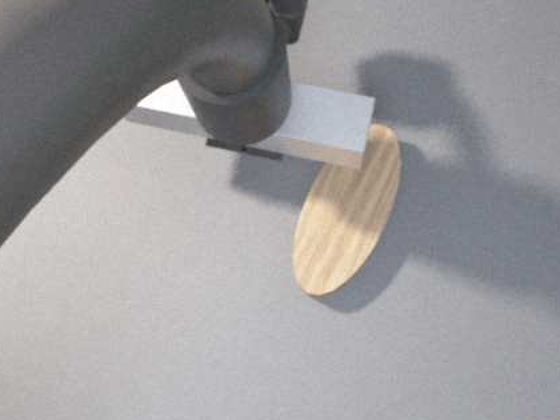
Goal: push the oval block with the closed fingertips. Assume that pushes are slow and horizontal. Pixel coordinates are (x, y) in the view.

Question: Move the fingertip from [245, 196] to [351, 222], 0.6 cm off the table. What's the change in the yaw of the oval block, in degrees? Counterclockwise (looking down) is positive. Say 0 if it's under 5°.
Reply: 9
